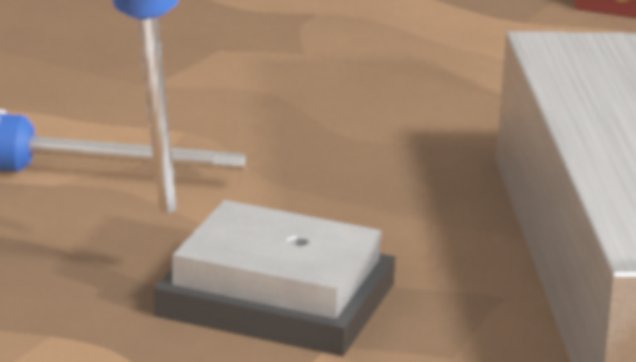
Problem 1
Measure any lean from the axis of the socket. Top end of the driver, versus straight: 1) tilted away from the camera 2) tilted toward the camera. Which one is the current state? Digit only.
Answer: 2

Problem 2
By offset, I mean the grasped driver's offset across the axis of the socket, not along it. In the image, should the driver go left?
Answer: No

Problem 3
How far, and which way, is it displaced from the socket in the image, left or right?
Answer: 39.3 mm left

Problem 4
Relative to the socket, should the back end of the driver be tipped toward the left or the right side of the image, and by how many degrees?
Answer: Toward the right side, 5 degrees

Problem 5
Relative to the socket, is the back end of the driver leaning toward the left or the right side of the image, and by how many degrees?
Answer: Toward the left side, 5 degrees

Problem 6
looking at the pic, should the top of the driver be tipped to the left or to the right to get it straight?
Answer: right

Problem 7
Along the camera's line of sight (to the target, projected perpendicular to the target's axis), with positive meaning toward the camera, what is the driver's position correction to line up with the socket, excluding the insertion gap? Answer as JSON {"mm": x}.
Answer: {"mm": 10.8}

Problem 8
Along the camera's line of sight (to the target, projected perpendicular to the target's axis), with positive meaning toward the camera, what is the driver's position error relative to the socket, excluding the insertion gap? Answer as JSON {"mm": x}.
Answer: {"mm": -10.8}

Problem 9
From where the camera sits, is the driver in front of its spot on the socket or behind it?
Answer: behind
